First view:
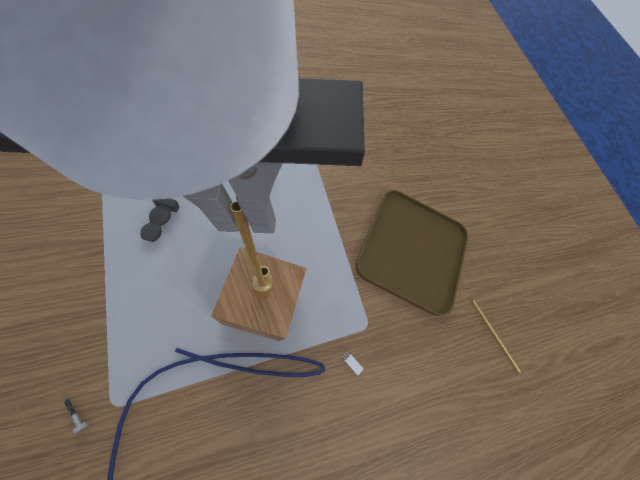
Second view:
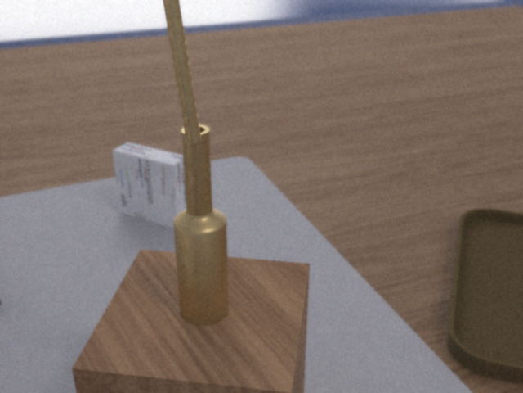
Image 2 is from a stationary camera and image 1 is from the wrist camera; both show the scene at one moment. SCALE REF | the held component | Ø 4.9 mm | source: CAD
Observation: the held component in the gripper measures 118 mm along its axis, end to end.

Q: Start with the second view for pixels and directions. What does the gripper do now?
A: Swing the held component's upper end 6° to the right, pivoting on its lower end. Move the held component 0.7 mm to the right and 10.0 mm further from the camera. Then push it straight in.
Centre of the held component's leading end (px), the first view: [261, 283]
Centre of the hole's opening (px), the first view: [263, 271]
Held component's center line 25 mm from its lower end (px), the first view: [258, 274]
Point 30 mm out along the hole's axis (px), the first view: [264, 260]
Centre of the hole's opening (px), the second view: [195, 129]
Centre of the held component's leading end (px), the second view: [193, 140]
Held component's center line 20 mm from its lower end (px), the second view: [184, 80]
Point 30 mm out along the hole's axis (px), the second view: [191, 41]
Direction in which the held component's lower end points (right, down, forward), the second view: [0.10, 0.88, 0.45]
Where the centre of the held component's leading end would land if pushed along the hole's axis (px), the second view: [193, 141]
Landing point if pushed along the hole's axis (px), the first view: [261, 283]
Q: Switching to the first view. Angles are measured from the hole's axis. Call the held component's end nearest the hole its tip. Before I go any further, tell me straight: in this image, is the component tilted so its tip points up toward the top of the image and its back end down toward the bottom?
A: No
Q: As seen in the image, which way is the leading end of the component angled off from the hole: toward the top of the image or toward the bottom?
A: bottom
